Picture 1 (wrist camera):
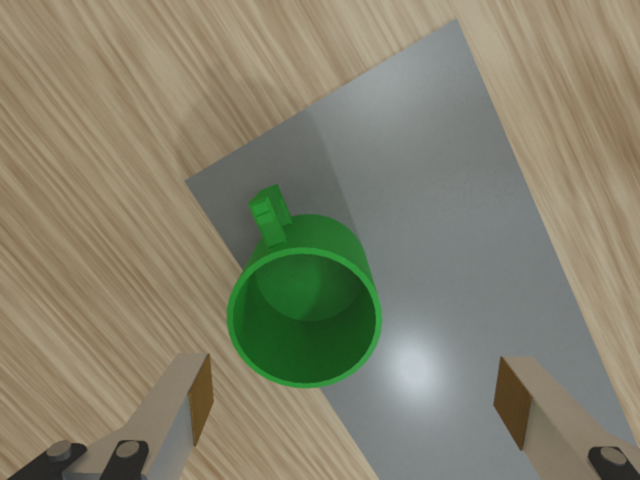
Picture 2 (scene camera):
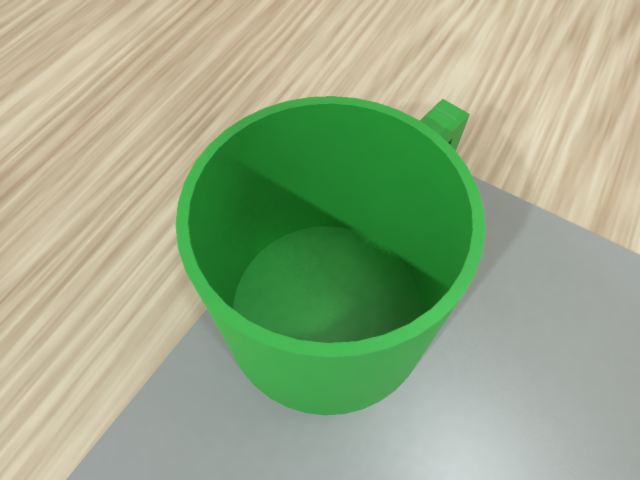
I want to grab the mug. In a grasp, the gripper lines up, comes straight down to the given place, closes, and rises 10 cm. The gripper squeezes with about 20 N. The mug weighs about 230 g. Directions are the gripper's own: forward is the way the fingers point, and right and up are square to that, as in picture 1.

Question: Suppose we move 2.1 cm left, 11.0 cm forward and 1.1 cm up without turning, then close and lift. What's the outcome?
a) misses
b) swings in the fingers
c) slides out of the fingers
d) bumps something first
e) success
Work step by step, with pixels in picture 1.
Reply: Open fingertips: (226, 247) and (385, 248)
Their height above the table: 6.2 cm
Way in: clear.
The fingers overlap it by 1.9 cm from their tips.
Width at the pads: 6.4 cm
Once gripped, the pads press on it head-on.
Weight: about 230 g
Center of mass: (304, 280), 3.2 cm horizontally from the middle of where it's gripped
The pads can hold that.
Answer: e

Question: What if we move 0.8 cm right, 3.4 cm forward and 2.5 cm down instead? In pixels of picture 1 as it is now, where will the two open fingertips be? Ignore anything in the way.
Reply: (255, 379) and (474, 381)

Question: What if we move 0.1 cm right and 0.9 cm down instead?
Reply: (218, 400) and (497, 403)
